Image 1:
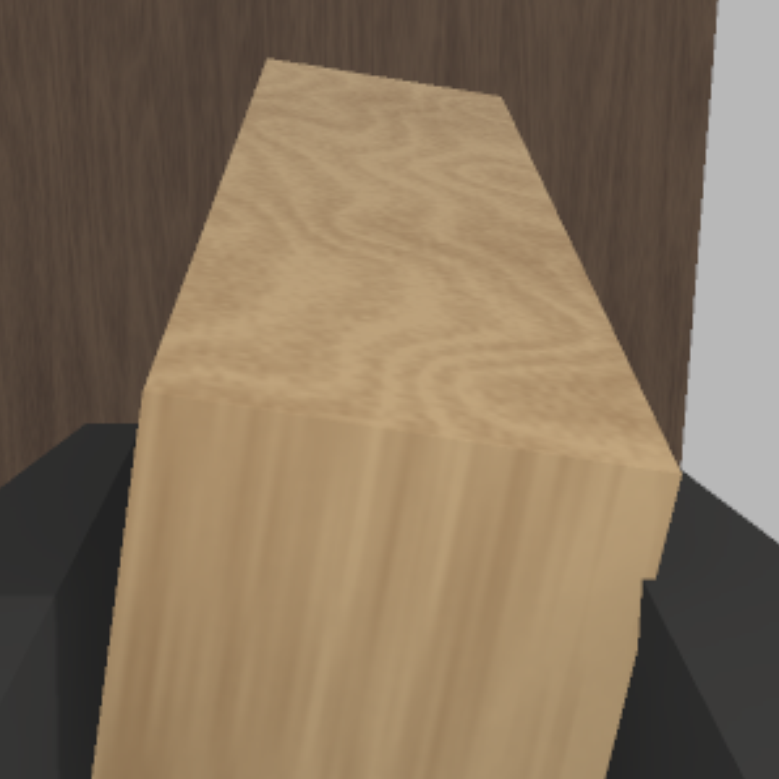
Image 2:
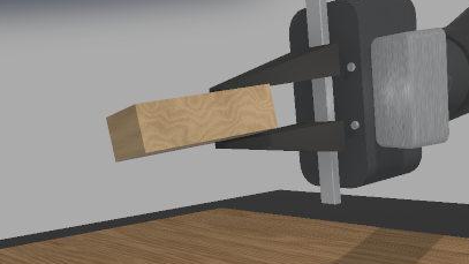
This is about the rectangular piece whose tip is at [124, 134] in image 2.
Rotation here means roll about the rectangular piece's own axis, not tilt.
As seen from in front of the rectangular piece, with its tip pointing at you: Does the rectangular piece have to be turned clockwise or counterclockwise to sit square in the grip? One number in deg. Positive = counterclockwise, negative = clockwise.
-9
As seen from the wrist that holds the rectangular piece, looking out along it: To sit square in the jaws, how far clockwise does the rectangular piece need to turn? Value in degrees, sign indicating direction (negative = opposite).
-9
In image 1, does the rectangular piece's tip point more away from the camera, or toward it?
away
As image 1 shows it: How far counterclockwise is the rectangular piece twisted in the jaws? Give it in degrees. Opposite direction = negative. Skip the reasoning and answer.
-9
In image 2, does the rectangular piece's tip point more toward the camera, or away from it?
toward
